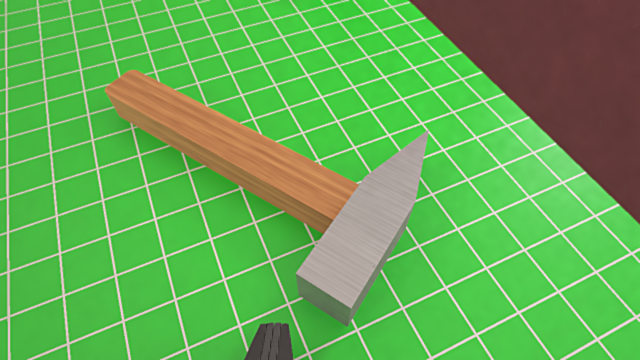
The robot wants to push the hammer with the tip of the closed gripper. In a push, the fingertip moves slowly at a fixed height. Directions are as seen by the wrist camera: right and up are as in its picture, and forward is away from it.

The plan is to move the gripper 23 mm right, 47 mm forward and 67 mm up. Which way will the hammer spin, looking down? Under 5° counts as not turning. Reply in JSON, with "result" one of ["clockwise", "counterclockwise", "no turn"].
{"result": "clockwise"}
